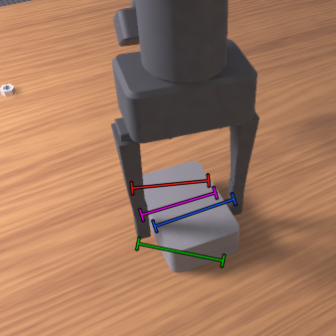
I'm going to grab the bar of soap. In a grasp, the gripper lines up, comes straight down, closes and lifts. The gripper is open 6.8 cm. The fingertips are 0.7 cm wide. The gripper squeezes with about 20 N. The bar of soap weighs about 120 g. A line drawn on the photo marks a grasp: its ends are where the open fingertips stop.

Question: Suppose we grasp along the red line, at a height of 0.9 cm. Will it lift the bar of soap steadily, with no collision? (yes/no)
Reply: no
